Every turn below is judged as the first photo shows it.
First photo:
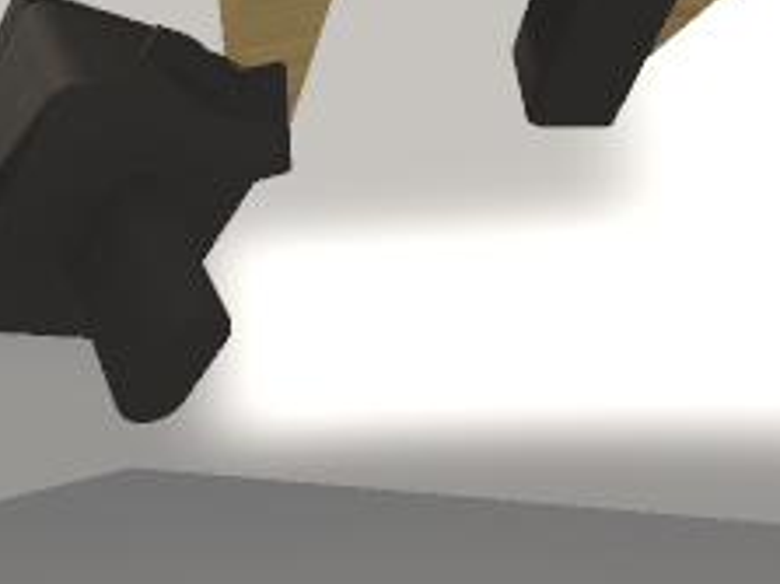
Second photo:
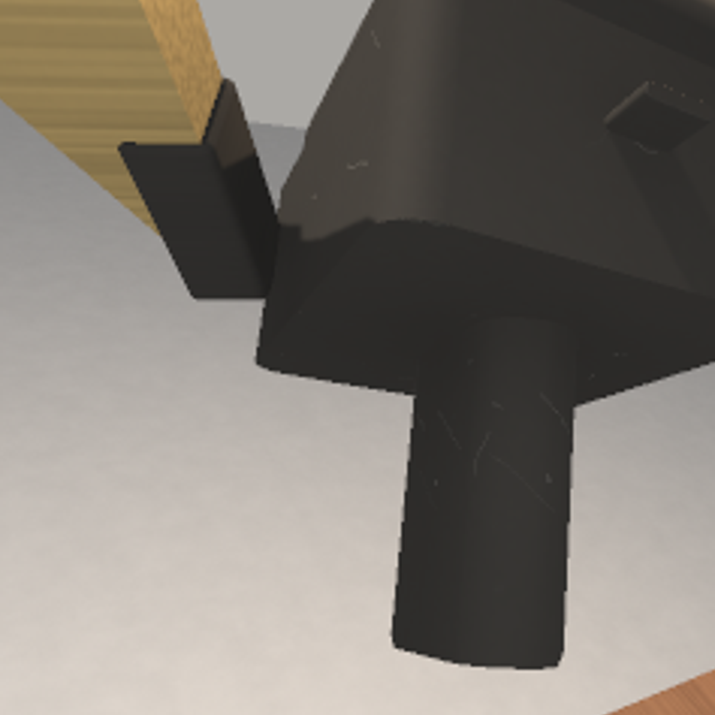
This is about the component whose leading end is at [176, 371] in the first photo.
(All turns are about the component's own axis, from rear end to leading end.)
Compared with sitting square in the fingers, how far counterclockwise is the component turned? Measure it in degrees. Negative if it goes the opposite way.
-27.2
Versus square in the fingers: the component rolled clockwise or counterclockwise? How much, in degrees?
27.2 deg clockwise
